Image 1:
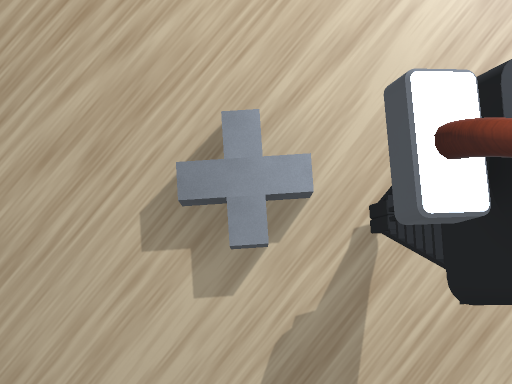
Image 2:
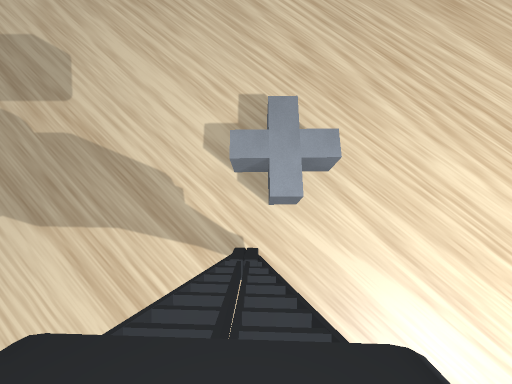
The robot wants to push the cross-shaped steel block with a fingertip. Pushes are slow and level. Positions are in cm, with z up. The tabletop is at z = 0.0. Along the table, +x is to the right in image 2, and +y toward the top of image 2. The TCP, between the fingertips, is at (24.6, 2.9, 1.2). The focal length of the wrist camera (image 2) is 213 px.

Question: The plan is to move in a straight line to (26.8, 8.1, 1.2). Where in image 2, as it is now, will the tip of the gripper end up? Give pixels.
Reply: (275, 184)

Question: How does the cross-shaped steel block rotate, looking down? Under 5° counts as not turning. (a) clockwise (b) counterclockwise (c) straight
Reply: c

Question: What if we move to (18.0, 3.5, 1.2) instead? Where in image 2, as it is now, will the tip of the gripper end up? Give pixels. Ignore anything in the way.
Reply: (153, 246)
